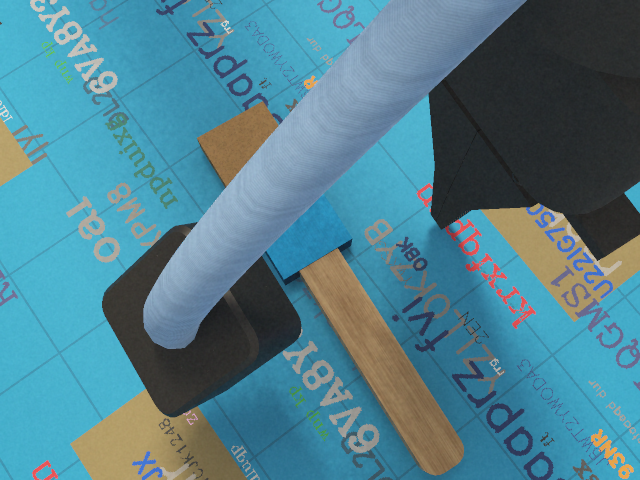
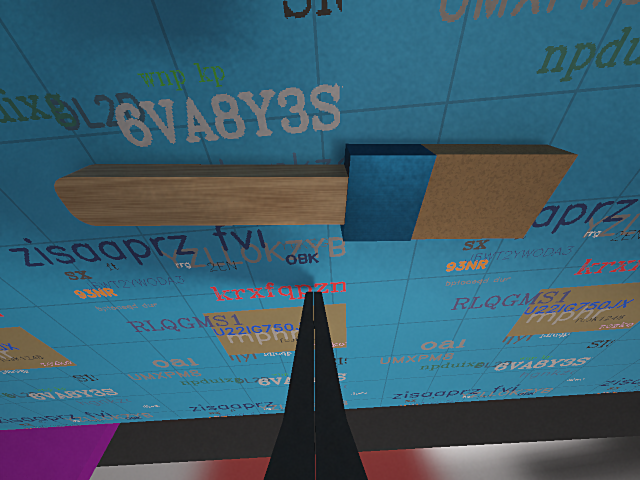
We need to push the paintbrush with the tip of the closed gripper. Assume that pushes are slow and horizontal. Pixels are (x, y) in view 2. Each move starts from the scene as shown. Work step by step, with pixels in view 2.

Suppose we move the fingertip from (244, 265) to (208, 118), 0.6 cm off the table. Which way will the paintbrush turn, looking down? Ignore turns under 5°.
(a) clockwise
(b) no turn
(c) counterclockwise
Center of mass: (340, 194)
Looking along the push, its line passes 4.1 cm left of the center of mass.
Pushing on the left turns it clockwise.
Answer: a

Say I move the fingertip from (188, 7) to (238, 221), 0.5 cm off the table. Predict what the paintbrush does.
Center of mass: (340, 194)
Looking along the push, its line passes 3.9 cm right of the center of mass.
Pushing on the right turns it counterclockwise.
Answer: It slides, and turns counterclockwise by about 20° (seen from above).

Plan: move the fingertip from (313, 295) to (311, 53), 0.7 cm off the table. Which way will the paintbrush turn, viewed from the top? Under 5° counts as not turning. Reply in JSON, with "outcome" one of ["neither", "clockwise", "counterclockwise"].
Center of mass: (340, 194)
Looking along the push, its line passes 1.0 cm left of the center of mass.
Pushing on the left turns it clockwise.
Answer: {"outcome": "clockwise"}
